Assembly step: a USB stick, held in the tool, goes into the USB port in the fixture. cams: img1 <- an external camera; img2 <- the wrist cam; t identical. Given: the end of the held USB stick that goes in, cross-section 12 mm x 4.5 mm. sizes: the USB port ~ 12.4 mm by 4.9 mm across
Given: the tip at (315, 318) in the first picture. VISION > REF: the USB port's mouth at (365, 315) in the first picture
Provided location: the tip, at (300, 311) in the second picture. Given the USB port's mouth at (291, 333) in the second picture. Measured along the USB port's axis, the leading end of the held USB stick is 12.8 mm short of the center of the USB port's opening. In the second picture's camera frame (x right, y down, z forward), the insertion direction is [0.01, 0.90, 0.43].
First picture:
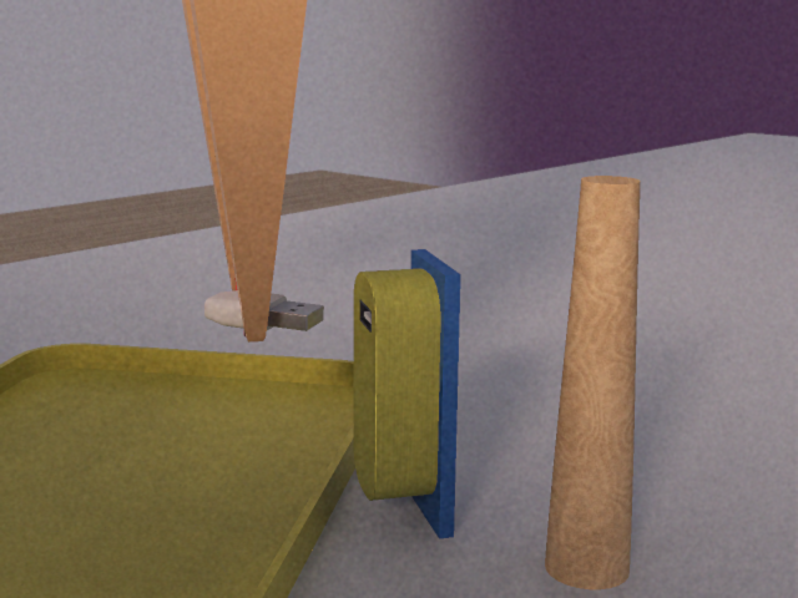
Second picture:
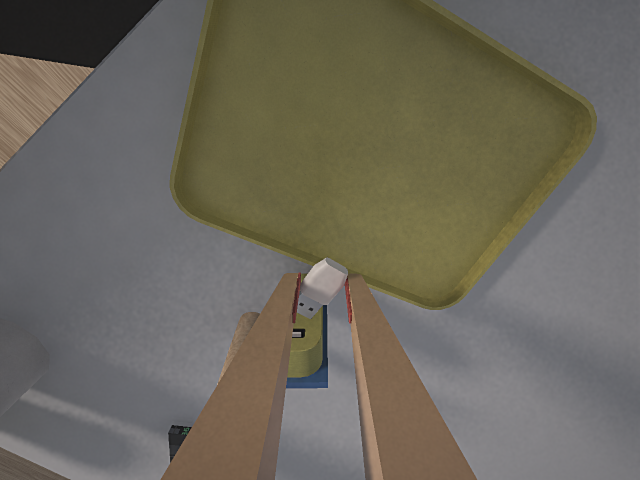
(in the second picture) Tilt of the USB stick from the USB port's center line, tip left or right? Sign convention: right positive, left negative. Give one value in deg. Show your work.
Tip at (300, 311)
30 mm back along its center line: (335, 267)
If it were straight, that would be at (296, 257)
The difference has a component of 37.4 px right
At about 2.27 px/mm, that's 37.4 / 2.27 = 16.5 mm
Its back end leans asin(16.5 / 30) = 33° that way, so its tip points left
So: -33
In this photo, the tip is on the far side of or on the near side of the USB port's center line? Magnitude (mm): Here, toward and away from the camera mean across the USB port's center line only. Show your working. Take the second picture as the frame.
The second picture: tip at (300, 311), USB port at (291, 333)
The first picture: tip at (315, 318), USB port at (365, 315)
Let g be the gap along the axis, d the offset away from the second picture's camera, and s the offset to the right in the second picture
s ≈ 5.3 mm
In the second picture it looks 9.4 mm out along the axis: 0.71 g + 0.7 d - 0.02 s = 9.4
In the first picture it looks -0.2 mm across the axis (down is positive): 0.99 d - 0.13 s = -0.2
Solving: g = 12.9 mm, d = 0.5 mm
So: 0.5 mm to the far side
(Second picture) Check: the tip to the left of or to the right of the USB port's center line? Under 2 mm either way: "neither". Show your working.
Tip at (300, 311), USB port at (291, 333)
Gap along the axis ≈ 12.8 mm
Pushed straight in, it lands at (301, 331)
Its miss has a component of 10.7 px right
Scale that way ≈ 2.02 px/mm
Offset = 10.7 / 2.02 = 5.3 mm
So: right
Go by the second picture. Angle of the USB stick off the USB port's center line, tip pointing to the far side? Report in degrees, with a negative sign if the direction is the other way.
7
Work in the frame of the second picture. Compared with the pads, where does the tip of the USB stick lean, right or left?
left
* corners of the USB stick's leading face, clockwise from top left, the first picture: (307, 315), (324, 305), (324, 320), (306, 331)
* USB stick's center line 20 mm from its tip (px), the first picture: (250, 309)
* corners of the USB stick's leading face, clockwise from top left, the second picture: (290, 302), (311, 313), (310, 319), (289, 309)
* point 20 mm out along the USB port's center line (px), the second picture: (288, 301)
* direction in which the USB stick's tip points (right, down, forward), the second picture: [-0.55, 0.74, 0.38]
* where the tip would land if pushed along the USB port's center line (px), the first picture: (361, 315)
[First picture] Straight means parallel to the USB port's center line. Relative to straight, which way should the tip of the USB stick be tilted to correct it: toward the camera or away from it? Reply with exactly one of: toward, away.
away
